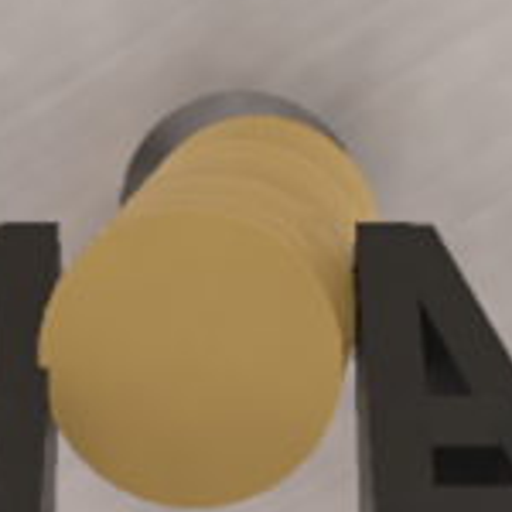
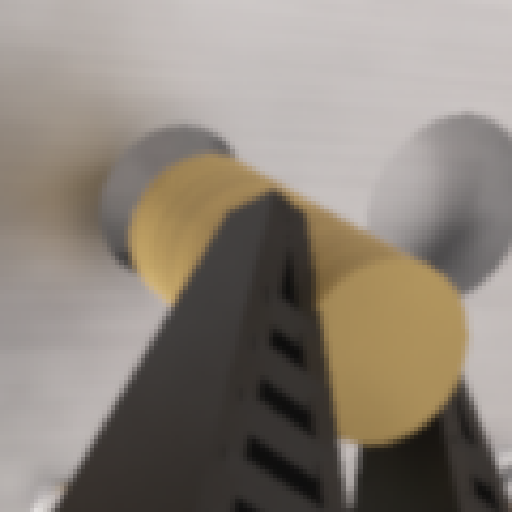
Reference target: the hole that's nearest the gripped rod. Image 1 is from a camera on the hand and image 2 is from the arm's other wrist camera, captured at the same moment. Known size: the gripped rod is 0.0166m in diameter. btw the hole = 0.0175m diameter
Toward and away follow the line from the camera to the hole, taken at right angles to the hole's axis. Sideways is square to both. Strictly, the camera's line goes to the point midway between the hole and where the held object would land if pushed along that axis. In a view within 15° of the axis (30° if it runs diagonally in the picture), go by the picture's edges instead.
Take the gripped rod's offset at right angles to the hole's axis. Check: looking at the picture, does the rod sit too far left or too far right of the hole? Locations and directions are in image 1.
Too far right
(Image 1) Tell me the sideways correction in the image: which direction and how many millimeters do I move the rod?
Left, 1.2 mm
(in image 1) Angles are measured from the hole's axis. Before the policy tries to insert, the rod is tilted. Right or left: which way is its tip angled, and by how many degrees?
Right, 7 degrees
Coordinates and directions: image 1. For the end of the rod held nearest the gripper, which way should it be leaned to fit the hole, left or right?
right
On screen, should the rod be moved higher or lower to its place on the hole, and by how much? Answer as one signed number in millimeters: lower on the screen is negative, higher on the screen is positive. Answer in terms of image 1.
+0.7 mm
